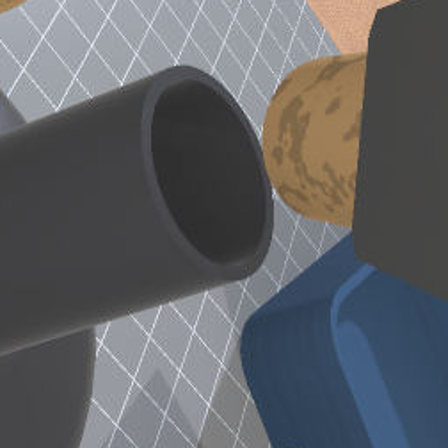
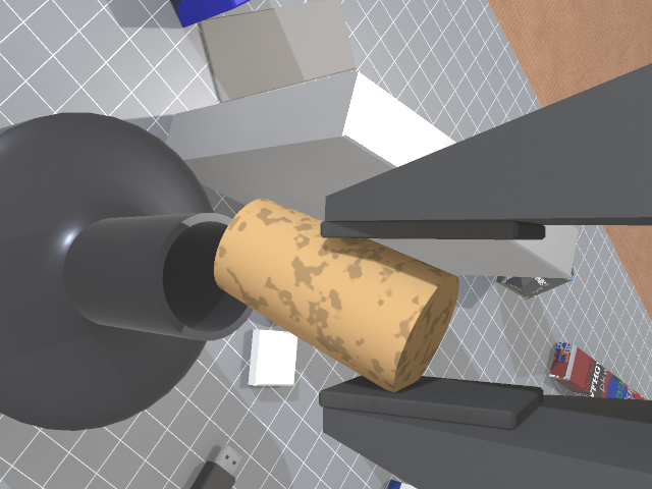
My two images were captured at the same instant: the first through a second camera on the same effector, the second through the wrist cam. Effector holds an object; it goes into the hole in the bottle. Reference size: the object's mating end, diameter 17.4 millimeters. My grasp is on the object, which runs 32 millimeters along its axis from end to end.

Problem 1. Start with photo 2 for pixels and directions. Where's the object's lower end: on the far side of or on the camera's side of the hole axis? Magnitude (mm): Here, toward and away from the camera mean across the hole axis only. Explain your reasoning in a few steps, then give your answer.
Photo 2: tip at (246, 245), hole at (211, 276)
Photo 1: tip at (329, 138), hole at (211, 171)
Let g be the gap along the axis, d the offset away from photo 2's camera, and s the offset downward in photo 2
s ≈ -5.2 mm
In photo 2 it looks 5.1 mm out along the axis: 0.57 g + 0.82 d + 0.03 s = 5.1
In photo 1 it looks 11.5 mm out along the axis: 0.85 g - 0.15 d - 0.5 s = 11.5
Solving: g = 10.3 mm, d = -0.8 mm
Answer: Camera's side, 0.8 mm
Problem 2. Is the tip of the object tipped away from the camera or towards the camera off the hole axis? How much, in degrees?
Towards, 22°
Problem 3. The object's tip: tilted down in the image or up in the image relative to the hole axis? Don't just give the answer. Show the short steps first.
Tip at (246, 245)
30 mm back along its center line: (417, 330)
If it were straight, that would be at (392, 244)
The difference has a component of 87.7 px down in the image
At about 7.57 px/mm, that's 87.7 / 7.57 = 11.6 mm
Its rear end leans asin(11.6 / 30) = 23° that way, so its tip points up in the image
Answer: Up
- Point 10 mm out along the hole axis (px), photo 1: (300, 139)
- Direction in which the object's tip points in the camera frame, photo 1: [-0.65, 0.03, 0.76]
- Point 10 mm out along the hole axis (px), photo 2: (248, 278)
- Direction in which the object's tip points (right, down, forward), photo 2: [-0.83, -0.40, 0.39]
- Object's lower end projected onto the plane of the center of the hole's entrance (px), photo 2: (208, 245)
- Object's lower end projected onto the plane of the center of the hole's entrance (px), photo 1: (240, 169)
